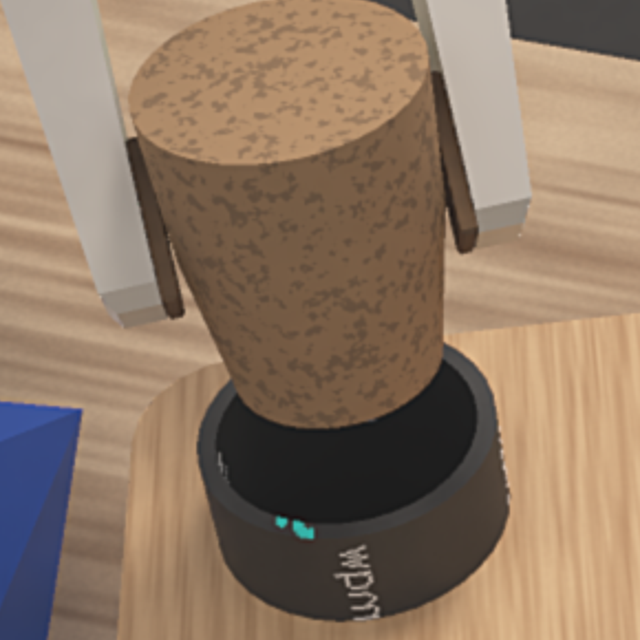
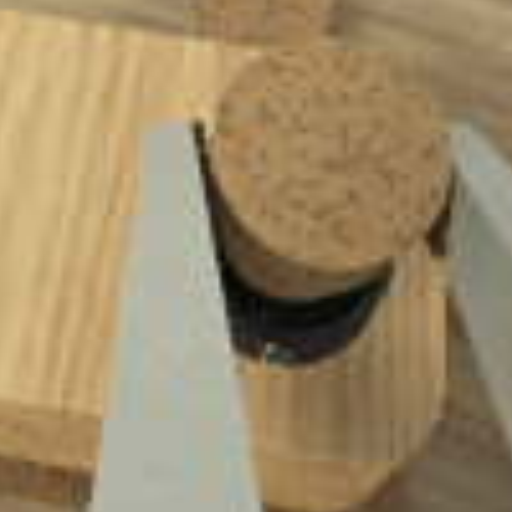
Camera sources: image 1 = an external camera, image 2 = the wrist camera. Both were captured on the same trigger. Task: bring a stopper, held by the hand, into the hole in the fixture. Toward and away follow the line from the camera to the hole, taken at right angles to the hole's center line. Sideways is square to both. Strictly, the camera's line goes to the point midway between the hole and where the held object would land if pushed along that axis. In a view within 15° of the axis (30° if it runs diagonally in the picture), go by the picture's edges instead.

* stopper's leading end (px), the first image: (338, 359)
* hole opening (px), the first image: (346, 428)
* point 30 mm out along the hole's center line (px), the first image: (293, 176)
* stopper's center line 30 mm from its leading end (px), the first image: (279, 81)
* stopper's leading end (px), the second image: (292, 222)
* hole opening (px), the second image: (289, 235)
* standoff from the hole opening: 8 mm
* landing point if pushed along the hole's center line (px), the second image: (285, 241)
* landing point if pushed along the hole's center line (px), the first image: (350, 420)
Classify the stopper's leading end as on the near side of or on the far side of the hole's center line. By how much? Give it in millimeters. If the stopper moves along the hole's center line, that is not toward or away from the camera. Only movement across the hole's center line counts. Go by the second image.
near side, 1 mm
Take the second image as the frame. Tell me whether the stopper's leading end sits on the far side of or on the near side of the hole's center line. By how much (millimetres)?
near side, 1 mm
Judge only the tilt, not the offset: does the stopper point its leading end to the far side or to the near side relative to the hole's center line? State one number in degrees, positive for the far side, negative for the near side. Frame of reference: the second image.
3.8
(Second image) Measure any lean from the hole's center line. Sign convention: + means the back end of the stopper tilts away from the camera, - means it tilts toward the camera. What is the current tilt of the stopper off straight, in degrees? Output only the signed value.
-3.8
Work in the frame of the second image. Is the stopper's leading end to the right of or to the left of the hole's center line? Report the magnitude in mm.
0 mm
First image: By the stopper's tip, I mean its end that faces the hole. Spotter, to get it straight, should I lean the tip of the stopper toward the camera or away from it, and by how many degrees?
Away from the camera, 4.2°
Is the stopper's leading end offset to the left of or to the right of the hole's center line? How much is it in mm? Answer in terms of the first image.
right, 1 mm
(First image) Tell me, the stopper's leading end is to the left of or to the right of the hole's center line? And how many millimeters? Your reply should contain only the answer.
right, 1 mm
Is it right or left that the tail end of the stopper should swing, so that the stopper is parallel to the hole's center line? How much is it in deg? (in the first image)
right, 0.2°
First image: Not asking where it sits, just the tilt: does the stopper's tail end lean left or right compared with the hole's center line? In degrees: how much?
left, 0.2°
